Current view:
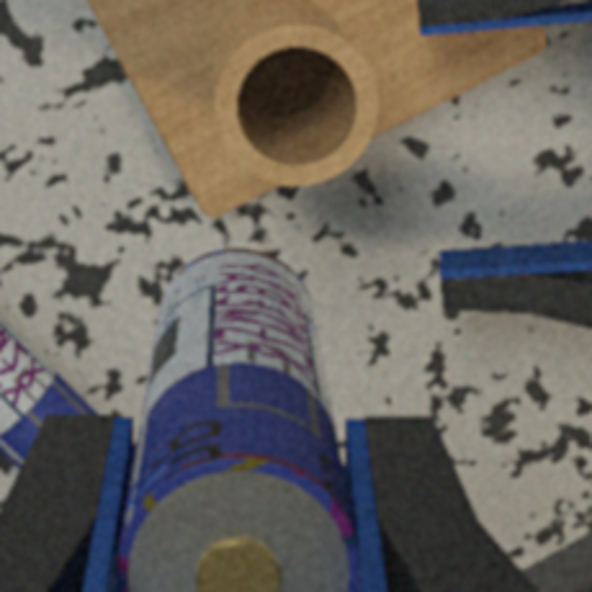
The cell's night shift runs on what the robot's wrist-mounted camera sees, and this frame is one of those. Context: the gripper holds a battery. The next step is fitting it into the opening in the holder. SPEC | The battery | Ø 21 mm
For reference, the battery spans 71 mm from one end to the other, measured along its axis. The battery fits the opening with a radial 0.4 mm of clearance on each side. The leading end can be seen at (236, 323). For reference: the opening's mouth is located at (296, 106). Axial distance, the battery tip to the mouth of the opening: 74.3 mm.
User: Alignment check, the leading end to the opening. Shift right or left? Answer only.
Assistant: right

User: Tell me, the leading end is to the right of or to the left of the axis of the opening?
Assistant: left

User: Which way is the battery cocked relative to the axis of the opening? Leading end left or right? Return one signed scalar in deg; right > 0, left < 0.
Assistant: +1

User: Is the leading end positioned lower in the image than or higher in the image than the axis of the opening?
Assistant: lower

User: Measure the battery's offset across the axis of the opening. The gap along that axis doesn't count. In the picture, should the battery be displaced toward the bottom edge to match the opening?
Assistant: No

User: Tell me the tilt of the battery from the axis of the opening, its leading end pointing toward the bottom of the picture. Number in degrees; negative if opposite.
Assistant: +1

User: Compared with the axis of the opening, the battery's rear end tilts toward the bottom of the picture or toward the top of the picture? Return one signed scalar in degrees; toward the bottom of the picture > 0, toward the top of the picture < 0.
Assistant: -1
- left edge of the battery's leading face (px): (157, 323)
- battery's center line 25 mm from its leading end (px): (237, 389)
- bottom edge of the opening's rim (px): (296, 165)
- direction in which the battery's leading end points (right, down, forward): [-0.01, -0.21, 0.98]
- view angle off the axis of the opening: 11°
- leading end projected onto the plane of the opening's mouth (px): (225, 189)
